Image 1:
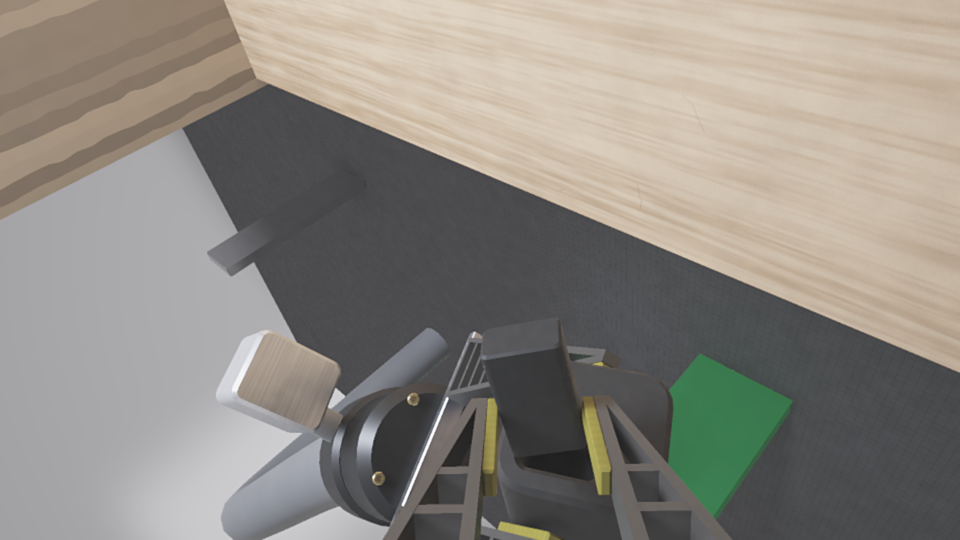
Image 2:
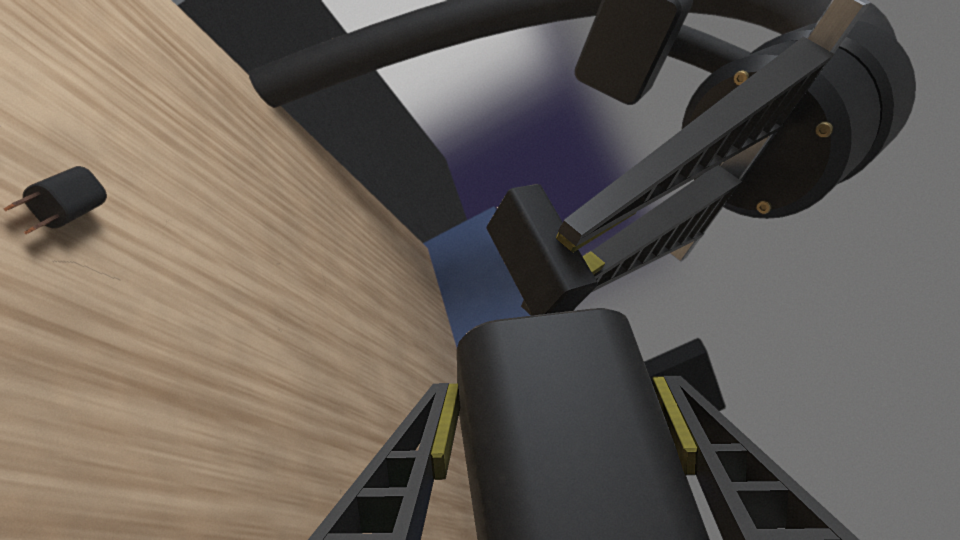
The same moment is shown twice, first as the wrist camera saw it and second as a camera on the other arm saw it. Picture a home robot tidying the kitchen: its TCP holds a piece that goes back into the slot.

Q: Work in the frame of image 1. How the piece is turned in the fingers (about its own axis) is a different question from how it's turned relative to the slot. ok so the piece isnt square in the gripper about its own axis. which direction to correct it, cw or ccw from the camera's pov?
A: ccw
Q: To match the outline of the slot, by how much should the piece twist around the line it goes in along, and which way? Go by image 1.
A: Clockwise, 16°.
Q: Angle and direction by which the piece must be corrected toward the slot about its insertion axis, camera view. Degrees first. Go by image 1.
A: 16° clockwise
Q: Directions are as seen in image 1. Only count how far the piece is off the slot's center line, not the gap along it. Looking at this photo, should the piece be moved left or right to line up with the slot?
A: It should be moved right.
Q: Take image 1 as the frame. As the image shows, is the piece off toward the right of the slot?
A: No
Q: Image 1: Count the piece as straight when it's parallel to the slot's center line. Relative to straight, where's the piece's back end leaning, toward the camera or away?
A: It's leaning away from the camera.
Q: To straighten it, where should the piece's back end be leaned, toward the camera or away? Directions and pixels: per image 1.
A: It should be leaned toward the camera.
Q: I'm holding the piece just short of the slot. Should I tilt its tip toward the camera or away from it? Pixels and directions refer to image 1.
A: Away from the camera.
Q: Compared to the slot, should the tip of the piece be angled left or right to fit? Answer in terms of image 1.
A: Left.
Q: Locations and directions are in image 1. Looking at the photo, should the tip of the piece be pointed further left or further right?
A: It should be pointed further left.
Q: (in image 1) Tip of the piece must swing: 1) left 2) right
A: 1
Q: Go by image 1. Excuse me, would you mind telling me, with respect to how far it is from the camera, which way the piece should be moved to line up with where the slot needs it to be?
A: Farther from the camera
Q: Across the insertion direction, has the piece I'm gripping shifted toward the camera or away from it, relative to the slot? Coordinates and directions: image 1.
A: It has shifted toward the camera.
